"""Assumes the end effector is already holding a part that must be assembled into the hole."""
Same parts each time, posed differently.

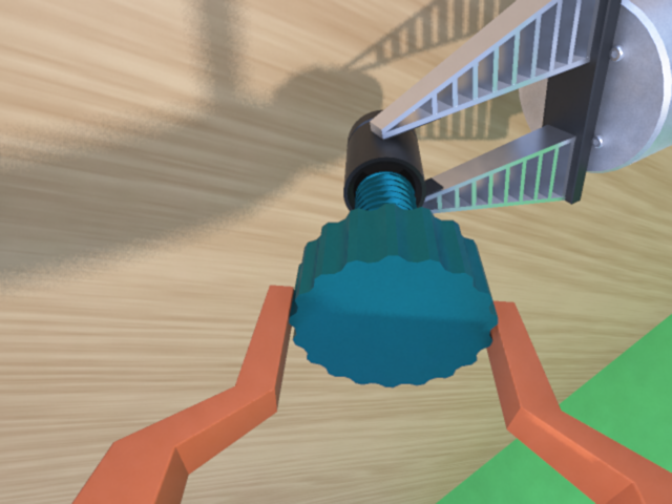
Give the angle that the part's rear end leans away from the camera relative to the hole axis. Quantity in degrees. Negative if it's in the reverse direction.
0
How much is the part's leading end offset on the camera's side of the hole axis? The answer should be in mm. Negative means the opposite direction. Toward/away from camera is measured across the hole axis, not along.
0.0
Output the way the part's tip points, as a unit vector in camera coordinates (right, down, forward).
[0.06, -0.66, 0.75]

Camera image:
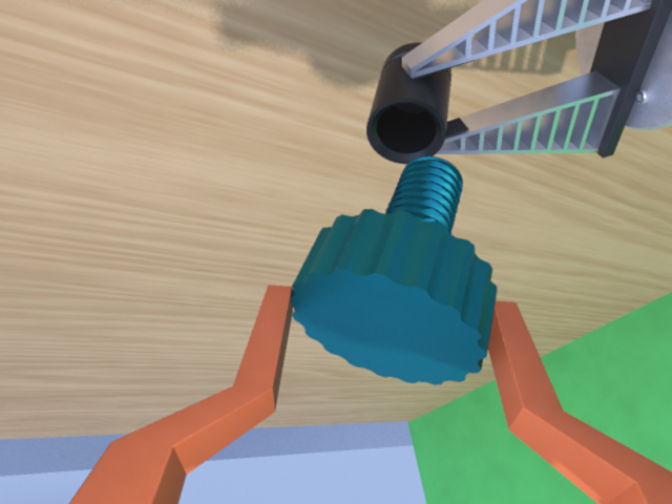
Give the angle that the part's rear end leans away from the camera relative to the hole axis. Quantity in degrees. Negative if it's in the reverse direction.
-2
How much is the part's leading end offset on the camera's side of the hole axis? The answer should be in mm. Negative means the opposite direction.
+0.9
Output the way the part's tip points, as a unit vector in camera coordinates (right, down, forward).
[0.35, -0.74, 0.58]

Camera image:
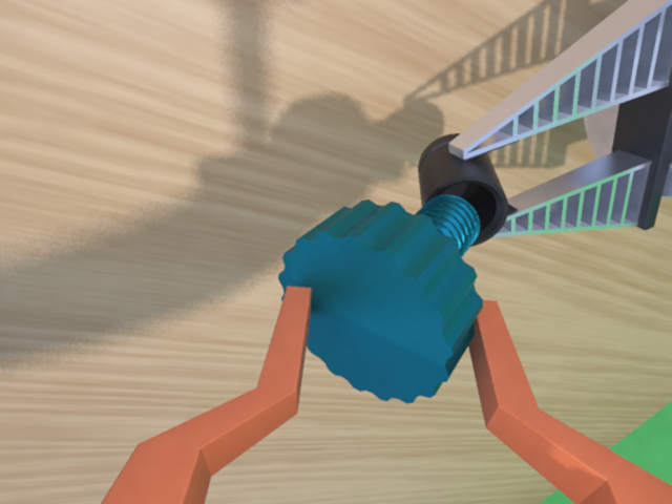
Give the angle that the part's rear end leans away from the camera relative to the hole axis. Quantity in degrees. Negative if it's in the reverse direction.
-12
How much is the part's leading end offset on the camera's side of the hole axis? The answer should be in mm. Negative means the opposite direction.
+2.0
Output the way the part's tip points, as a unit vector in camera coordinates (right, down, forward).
[0.58, -0.47, 0.67]
